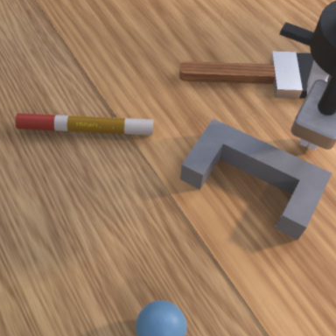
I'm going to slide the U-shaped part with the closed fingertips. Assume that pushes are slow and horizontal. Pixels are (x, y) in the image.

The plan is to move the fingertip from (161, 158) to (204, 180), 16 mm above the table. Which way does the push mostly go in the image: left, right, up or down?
right

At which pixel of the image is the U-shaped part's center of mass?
(256, 170)

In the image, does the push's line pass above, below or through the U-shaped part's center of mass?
Below it

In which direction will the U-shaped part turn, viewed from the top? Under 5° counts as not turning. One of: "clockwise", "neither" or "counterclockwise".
counterclockwise
